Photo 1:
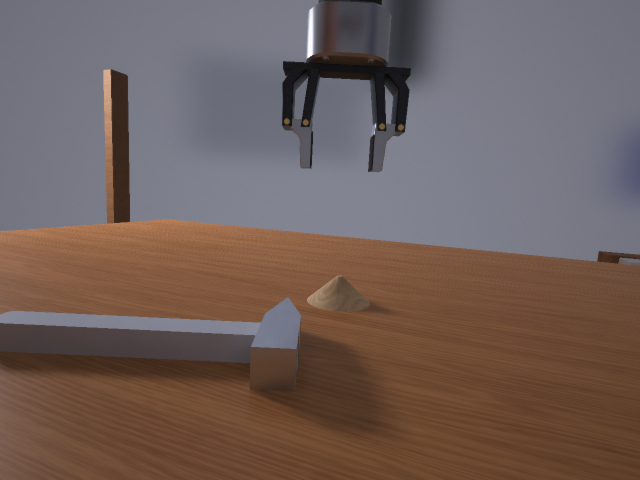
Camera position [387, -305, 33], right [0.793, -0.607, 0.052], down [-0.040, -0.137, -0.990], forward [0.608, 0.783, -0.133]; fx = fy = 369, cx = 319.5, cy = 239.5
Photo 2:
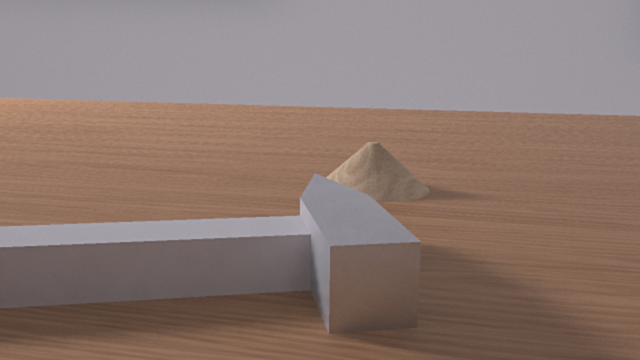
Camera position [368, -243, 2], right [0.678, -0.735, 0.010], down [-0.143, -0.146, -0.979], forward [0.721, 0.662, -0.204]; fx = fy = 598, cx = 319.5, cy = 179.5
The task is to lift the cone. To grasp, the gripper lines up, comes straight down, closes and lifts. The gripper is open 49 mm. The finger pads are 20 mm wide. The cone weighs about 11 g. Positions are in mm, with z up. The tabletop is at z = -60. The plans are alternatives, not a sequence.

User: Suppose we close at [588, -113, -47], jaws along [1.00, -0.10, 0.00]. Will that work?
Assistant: No

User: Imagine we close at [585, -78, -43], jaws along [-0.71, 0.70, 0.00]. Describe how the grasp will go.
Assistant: It slips out of the fingers as they lift.
